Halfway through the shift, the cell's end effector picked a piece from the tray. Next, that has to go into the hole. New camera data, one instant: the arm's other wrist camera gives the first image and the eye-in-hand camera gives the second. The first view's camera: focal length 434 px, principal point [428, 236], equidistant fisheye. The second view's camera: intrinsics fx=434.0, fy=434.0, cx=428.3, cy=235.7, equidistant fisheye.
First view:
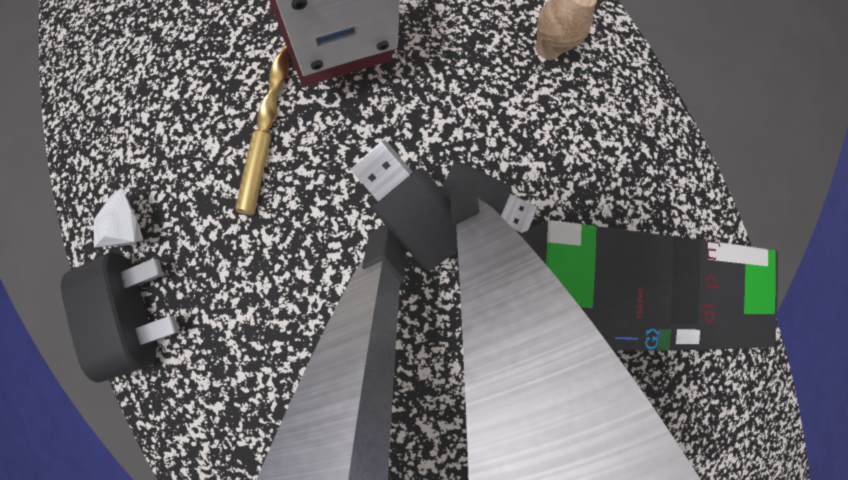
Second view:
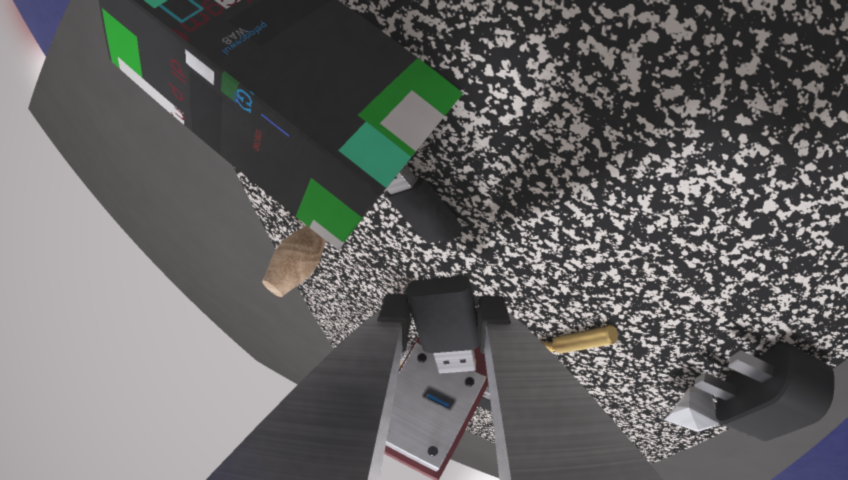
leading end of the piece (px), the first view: [367, 154]
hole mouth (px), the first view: [336, 36]
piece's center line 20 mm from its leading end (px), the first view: [414, 209]
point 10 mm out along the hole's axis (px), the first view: [344, 62]
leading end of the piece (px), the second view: [457, 367]
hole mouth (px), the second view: [439, 398]
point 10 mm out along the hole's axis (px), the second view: [441, 392]
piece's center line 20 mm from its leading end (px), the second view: [447, 326]
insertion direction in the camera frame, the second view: [-0.05, 0.56, 0.82]
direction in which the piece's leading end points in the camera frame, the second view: [0.19, 0.81, 0.55]
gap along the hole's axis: 3.85 cm
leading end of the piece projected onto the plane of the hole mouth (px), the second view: [446, 394]
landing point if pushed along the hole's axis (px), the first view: [331, 43]

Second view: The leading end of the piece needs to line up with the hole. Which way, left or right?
left

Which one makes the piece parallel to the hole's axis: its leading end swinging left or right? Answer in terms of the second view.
left

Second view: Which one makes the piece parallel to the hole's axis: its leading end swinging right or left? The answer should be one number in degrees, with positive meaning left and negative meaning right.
14

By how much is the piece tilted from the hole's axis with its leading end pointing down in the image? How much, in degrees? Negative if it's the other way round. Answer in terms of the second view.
21

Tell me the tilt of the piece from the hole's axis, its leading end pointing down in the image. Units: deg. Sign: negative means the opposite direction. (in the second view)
21

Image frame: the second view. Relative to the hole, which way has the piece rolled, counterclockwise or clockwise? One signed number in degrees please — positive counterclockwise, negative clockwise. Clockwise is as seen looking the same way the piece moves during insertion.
25

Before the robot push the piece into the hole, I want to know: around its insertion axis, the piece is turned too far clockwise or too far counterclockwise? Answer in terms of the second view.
Too far counterclockwise

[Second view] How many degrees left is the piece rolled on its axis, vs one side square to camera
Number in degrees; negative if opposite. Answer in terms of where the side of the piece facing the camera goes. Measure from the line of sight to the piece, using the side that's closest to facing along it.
12

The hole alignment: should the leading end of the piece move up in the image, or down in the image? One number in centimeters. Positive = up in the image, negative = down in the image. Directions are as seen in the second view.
-0.16

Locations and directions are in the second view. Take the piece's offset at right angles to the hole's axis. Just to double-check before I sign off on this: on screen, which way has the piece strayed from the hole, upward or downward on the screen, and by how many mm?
Upward, 1.6 mm
